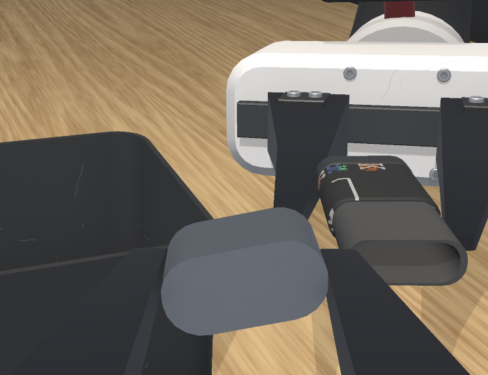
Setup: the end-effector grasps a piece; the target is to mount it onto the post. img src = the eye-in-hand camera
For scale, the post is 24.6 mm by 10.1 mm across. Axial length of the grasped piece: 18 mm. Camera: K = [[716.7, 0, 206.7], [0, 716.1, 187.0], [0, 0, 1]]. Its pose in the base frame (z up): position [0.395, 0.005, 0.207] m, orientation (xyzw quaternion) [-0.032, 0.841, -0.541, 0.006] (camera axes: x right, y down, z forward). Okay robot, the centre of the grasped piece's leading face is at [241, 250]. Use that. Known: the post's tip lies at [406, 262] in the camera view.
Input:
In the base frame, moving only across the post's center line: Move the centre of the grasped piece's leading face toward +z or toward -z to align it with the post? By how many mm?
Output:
-z, 1.8 mm
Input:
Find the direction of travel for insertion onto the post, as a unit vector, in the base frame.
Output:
[0.00, -0.99, -0.12]
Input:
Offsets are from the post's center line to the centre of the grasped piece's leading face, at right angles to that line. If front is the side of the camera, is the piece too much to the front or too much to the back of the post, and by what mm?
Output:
Too much to the front, 11.8 mm.
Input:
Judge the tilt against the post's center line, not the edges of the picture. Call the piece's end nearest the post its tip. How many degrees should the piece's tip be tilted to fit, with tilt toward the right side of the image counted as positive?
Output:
2°
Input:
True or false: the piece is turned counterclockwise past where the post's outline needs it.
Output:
True
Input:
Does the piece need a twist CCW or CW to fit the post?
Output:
It needs an 11° twist CW.
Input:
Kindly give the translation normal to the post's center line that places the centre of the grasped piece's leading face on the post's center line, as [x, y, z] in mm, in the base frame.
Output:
[-33.6, 0.2, -1.8]
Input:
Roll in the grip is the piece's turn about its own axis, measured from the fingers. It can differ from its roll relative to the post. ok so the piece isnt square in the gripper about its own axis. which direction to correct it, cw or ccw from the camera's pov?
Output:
cw
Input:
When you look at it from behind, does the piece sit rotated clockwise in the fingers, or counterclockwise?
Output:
counterclockwise
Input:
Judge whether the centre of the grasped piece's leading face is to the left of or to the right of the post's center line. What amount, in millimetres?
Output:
left, 31.5 mm
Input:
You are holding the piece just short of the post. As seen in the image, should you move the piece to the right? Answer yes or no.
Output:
Yes
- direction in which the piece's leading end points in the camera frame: [0.01, -0.30, 0.95]
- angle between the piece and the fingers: 3°
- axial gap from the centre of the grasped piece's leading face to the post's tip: 2.1 mm
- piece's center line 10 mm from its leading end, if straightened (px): [240, 270]
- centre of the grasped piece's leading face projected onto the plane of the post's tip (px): [241, 246]
